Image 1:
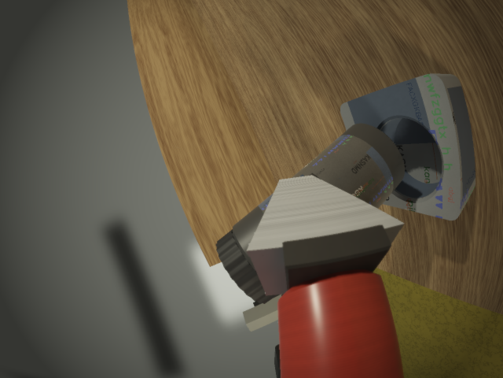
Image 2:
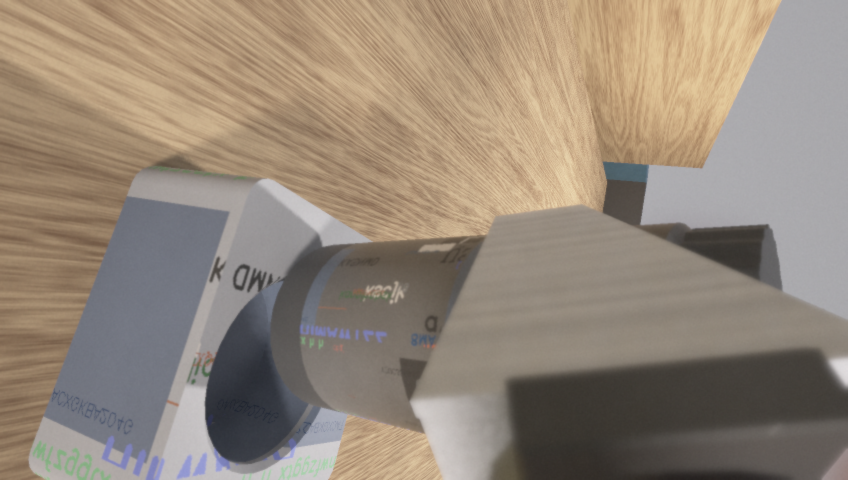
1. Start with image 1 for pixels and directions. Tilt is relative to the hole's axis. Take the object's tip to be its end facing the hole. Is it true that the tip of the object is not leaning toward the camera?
No
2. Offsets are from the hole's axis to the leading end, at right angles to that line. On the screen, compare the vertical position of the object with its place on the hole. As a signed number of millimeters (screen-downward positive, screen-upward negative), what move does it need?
+14 mm
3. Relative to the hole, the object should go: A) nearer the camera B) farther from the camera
A
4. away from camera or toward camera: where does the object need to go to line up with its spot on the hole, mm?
toward camera, 14 mm
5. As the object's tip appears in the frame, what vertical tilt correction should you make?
Tip tilted down
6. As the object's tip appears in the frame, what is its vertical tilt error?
Tip tilted up
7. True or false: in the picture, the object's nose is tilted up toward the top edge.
True
